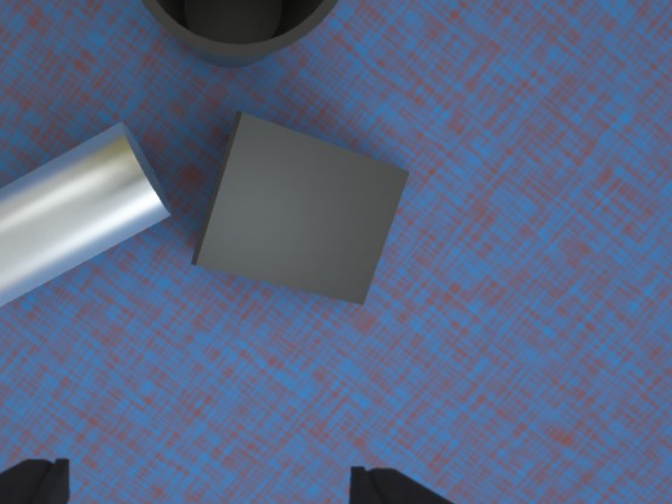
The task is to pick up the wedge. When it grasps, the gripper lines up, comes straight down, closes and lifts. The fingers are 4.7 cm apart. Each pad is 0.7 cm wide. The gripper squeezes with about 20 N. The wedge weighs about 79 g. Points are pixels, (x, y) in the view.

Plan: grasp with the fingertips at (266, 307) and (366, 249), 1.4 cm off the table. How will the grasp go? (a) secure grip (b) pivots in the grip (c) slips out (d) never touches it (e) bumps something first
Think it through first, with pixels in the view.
Way in: clear.
The fingers overlap it by 0.4 cm from their tips.
They meet a corner or a slope.
That's too steep for friction to hold.
Answer: c
